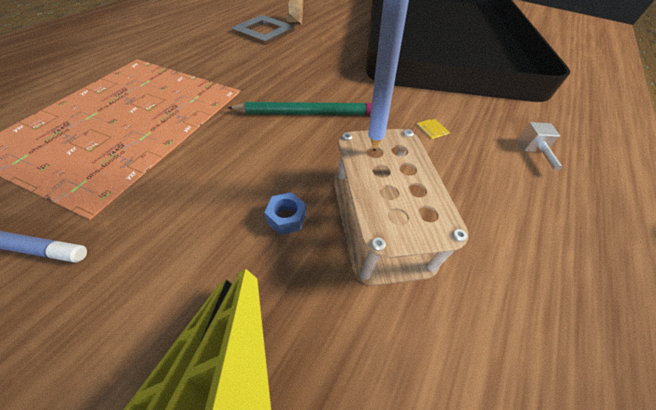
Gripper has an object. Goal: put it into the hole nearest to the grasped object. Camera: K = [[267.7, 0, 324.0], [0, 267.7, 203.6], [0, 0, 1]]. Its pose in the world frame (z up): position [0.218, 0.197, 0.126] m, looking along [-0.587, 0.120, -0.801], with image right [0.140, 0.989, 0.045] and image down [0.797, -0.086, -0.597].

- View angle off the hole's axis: 49°
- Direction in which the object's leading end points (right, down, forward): [0.03, 0.63, 0.77]
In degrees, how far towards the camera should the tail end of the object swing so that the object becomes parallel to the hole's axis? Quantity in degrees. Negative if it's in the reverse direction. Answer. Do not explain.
1
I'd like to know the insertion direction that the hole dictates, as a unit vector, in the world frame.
[0.00, 0.00, -1.00]
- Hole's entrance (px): (374, 152)
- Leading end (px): (374, 151)
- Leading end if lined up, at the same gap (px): (375, 150)
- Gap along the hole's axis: 1.2 mm
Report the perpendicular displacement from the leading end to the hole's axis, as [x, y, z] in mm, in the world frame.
[-0.5, 0.6, 0.0]
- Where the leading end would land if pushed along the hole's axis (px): (373, 152)
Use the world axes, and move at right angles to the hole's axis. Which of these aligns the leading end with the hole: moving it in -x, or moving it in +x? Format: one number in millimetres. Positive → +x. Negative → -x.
-0.5
